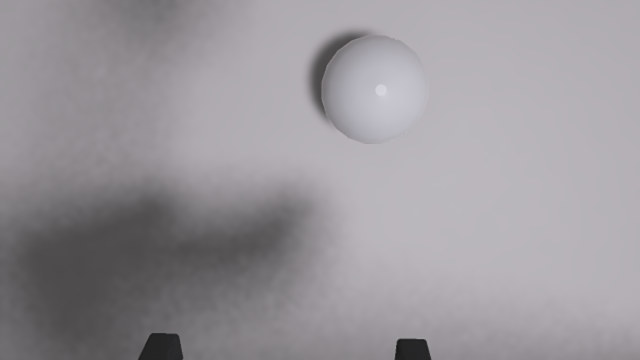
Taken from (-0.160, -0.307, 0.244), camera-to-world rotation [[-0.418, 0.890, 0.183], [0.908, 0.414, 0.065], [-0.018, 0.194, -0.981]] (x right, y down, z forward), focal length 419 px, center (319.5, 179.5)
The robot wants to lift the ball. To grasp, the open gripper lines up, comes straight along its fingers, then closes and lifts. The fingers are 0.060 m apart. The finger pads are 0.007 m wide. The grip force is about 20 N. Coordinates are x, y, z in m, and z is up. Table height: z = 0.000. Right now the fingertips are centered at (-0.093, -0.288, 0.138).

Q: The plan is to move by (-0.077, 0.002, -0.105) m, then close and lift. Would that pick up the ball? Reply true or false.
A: true

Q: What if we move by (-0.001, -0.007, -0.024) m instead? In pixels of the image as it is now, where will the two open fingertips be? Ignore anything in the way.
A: (188, 294) and (367, 298)

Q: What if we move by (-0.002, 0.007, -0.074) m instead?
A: (252, 254) and (384, 257)

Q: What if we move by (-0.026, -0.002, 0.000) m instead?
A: (209, 263) and (432, 267)
